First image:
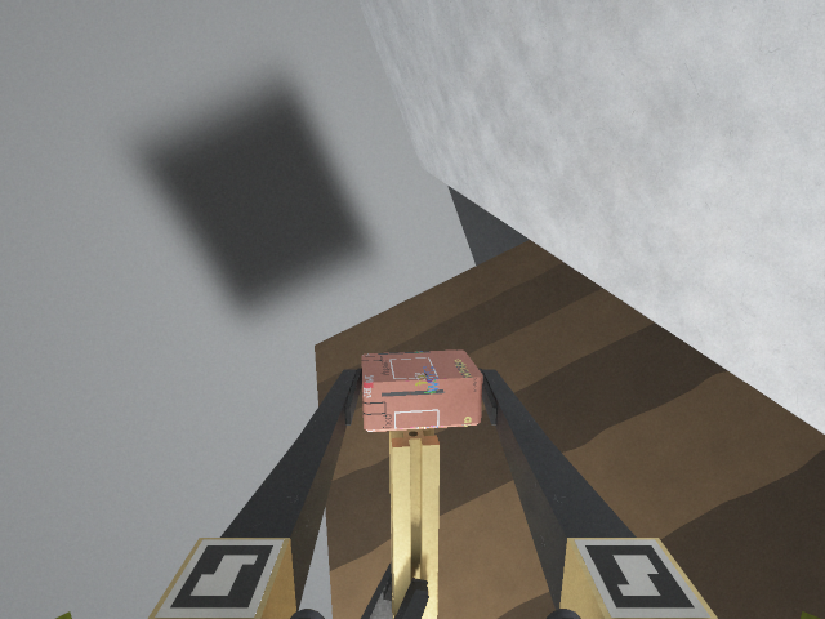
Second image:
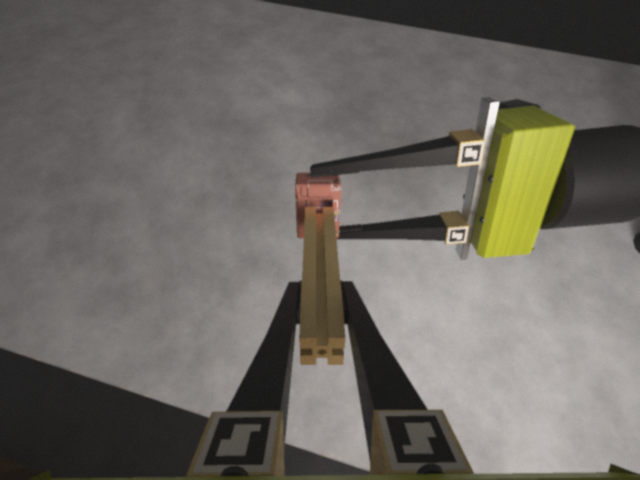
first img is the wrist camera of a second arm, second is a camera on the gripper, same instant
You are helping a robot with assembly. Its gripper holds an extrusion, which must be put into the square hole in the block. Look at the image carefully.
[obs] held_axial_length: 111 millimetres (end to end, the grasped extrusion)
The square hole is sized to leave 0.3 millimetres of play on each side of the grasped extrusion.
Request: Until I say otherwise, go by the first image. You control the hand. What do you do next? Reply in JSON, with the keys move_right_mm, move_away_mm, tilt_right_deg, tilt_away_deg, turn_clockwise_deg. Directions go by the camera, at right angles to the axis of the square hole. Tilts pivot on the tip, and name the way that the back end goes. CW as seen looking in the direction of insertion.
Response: {"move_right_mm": 0.0, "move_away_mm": 0.0, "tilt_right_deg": 0, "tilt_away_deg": 0, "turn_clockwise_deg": 0}
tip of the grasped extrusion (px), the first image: (413, 433)
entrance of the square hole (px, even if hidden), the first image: (413, 412)
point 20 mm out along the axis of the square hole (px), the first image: (413, 453)
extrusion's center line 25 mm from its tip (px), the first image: (413, 483)
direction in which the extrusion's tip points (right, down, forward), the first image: [0.00, -0.97, -0.23]
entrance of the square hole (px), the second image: (319, 211)
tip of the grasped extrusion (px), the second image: (319, 218)
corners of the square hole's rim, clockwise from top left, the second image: (305, 199), (333, 199), (332, 222), (305, 222)
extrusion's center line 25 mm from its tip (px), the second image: (319, 239)
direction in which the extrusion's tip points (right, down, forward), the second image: [-0.01, -0.59, 0.81]
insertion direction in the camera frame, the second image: [-0.01, -0.59, 0.81]
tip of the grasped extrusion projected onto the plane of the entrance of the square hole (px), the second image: (319, 211)
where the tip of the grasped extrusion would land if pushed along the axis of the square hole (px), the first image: (413, 412)
